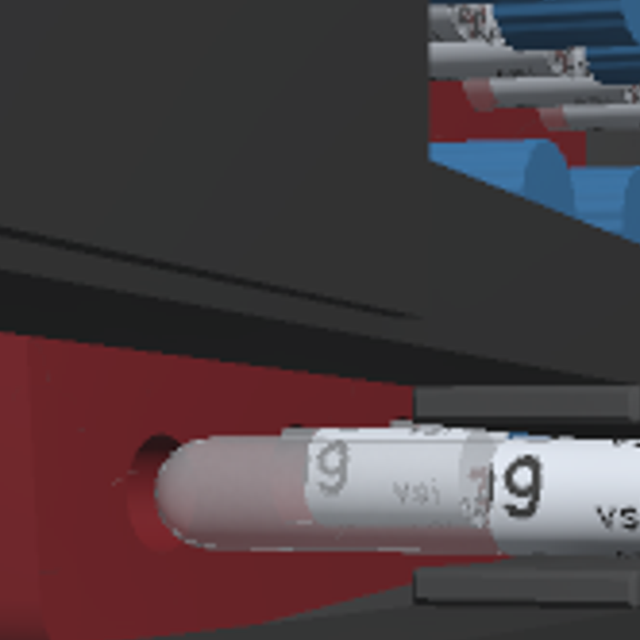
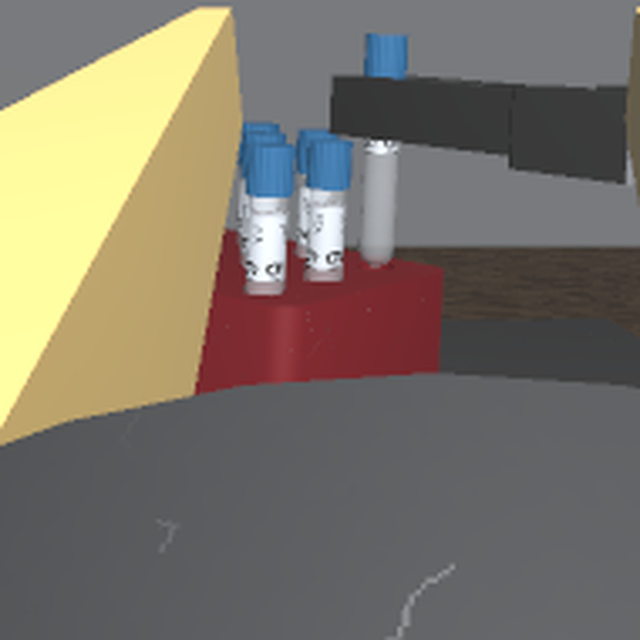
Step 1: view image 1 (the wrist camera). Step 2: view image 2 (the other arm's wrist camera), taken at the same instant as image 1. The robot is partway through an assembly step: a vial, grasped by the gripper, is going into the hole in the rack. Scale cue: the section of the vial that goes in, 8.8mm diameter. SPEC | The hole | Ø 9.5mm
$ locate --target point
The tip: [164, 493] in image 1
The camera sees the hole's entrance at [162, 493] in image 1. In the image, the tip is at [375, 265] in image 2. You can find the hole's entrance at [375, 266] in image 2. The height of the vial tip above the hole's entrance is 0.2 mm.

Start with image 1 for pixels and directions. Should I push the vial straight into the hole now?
Yes. It's lined up and straight, so slide it straight in.

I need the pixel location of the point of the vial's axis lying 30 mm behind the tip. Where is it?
[518, 496]

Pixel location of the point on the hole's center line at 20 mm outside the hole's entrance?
[394, 495]

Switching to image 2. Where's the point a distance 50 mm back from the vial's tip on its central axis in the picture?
[385, 72]

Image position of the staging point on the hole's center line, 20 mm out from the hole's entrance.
[379, 188]

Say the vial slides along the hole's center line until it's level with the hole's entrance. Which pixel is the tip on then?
[375, 266]

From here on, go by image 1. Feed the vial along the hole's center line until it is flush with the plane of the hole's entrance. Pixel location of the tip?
[163, 493]
